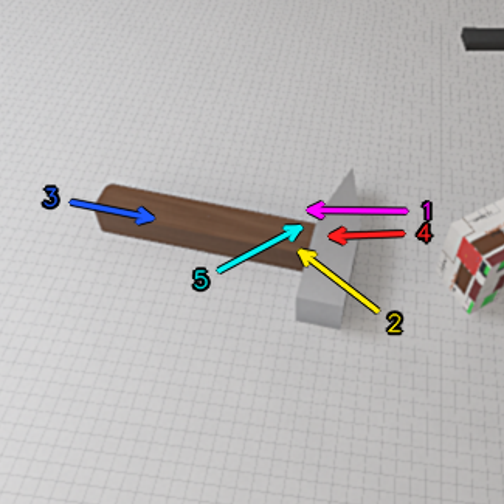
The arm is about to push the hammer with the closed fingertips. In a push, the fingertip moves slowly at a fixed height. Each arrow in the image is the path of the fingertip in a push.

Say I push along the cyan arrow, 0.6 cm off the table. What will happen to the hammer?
It slides, and turns clockwise by about 45° (seen from above).
